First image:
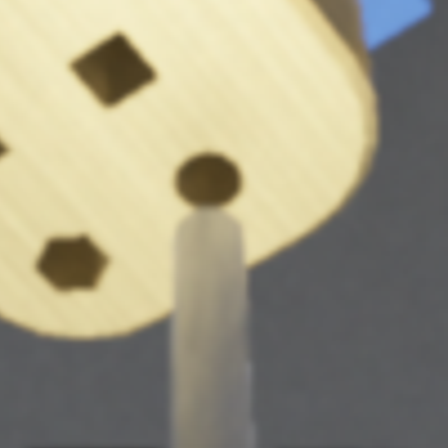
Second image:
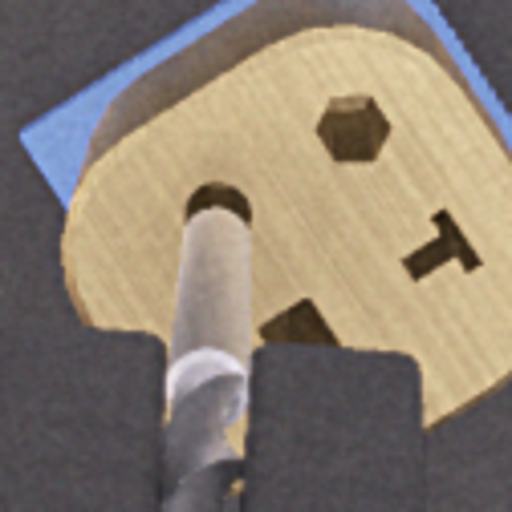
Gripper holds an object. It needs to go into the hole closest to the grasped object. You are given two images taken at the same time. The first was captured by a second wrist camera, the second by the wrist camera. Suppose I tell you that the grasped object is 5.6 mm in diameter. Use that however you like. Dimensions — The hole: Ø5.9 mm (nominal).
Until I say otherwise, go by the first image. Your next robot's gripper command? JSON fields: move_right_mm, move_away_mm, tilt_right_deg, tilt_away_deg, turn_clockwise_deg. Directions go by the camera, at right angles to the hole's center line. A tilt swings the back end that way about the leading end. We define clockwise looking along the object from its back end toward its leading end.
{"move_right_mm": 0.0, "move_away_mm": 0.0, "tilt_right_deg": 0, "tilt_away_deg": 0, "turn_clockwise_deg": 0}
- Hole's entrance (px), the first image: (208, 181)
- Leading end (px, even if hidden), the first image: (209, 233)
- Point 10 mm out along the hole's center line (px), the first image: (209, 253)
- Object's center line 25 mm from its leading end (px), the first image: (212, 437)
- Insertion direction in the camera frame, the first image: [0.02, -0.64, 0.77]
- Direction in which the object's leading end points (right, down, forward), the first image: [0.02, -0.64, 0.77]
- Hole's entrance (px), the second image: (217, 215)
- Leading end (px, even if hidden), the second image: (216, 239)
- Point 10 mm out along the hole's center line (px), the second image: (215, 249)
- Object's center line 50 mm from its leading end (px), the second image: (202, 488)
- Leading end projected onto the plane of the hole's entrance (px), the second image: (217, 214)
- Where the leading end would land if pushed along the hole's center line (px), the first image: (208, 181)
